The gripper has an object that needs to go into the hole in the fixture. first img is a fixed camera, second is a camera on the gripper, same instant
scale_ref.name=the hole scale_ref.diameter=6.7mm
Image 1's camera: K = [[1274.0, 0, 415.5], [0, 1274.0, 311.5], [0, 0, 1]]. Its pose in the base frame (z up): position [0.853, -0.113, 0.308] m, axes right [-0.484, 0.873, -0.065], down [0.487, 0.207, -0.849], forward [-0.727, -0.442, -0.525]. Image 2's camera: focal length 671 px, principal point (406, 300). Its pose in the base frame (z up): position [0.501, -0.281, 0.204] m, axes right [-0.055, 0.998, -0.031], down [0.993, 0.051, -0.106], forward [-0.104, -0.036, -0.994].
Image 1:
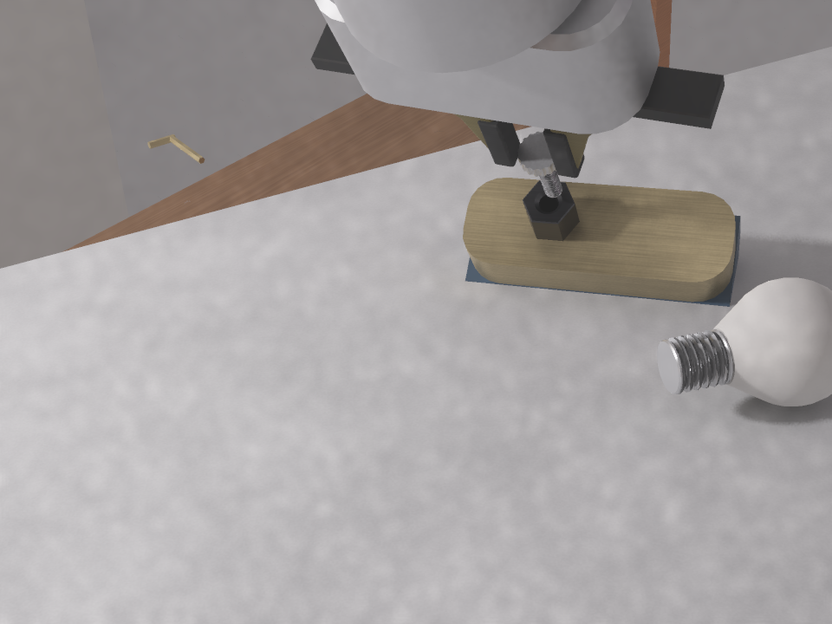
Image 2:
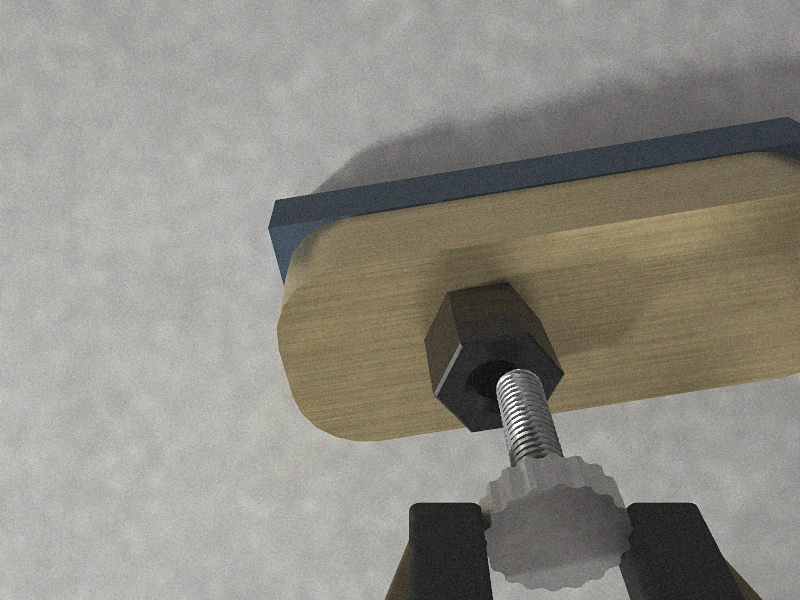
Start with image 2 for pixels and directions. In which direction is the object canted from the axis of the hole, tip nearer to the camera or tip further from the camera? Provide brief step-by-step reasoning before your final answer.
Tip at (518, 386)
20 mm back along its center line: (547, 499)
If it were straight, that would be at (559, 505)
The difference has a component of 8.2 px nearer to the camera
At about 6.67 px/mm, that's 8.2 / 6.67 = 1.2 mm
Its back end leans asin(1.2 / 20) = 3° that way, so its tip points further from the camera
=> further
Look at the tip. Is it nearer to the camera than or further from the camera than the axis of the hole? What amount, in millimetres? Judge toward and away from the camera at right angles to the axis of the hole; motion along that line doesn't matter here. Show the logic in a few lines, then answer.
Image 2: tip at (518, 386), hole at (499, 386)
Image 1: tip at (553, 190), hole at (548, 201)
Let g be the gap along the axis, d the offset away from image 2's camera, and s the offset to the right in image 2
s ≈ 2.4 mm
In image 2 it looks 0.8 mm out along the axis: 0.63 g + 0.77 d - 0.02 s = 0.8
In image 1 it looks 3.0 mm out along the axis: 0.46 g - 0.86 d - 0.21 s = 3.0
Solving: g = 3.8 mm, d = -2.0 mm
=> nearer, 2.0 mm
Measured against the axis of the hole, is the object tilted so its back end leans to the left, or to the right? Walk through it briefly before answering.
Tip at (518, 386)
20 mm back along its center line: (547, 499)
If it were straight, that would be at (559, 505)
The difference has a component of 10.1 px to the left
At about 9.74 px/mm, that's 10.1 / 9.74 = 1.0 mm
Its back end leans asin(1.0 / 20) = 3° that way, so its tip points to the right
=> left
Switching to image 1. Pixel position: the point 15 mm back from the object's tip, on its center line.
(545, 167)
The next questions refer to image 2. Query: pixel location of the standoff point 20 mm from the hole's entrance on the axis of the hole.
(533, 497)
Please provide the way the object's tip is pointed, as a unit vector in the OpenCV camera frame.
[0.00, -0.47, 0.88]
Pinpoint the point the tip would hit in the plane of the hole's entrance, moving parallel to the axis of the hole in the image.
(512, 369)
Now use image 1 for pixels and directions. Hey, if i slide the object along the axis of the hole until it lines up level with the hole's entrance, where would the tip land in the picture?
(555, 195)
